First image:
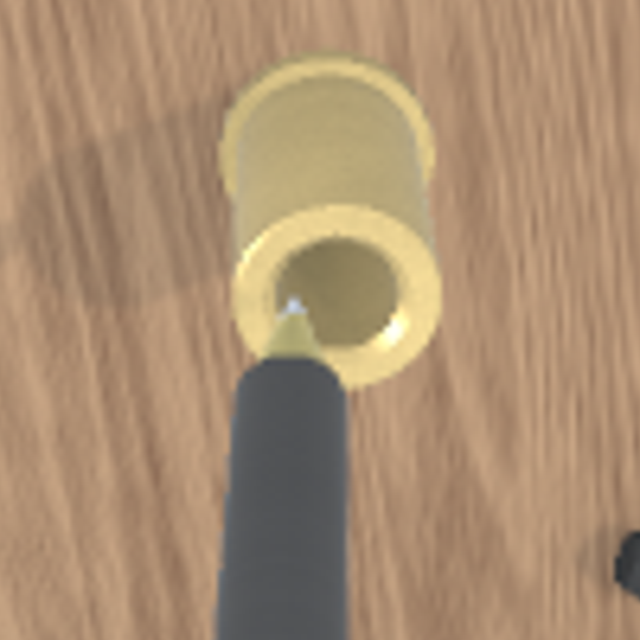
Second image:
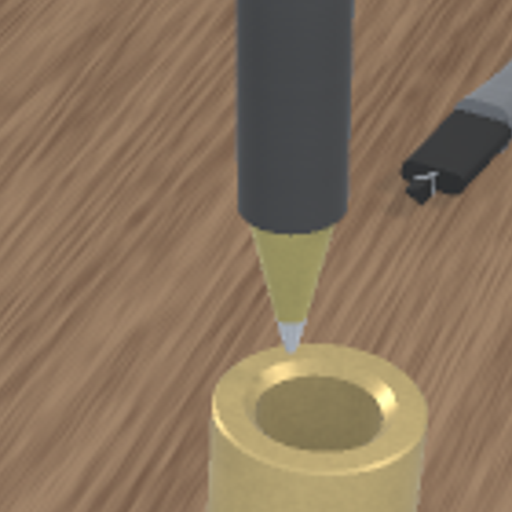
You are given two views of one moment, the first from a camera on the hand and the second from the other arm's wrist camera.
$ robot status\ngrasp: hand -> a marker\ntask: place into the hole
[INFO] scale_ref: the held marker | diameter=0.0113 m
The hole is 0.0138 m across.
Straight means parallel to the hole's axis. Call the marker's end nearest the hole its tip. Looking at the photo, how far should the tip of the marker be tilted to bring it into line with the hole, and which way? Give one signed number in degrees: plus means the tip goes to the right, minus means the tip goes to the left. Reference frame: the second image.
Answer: -3°
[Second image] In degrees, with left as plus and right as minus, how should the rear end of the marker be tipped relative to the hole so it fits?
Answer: -3°
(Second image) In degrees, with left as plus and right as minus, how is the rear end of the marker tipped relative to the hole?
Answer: +3°
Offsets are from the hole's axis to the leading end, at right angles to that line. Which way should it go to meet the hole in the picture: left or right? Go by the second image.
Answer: Right
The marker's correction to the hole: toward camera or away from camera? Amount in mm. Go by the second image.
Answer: Toward camera, 3.9 mm.
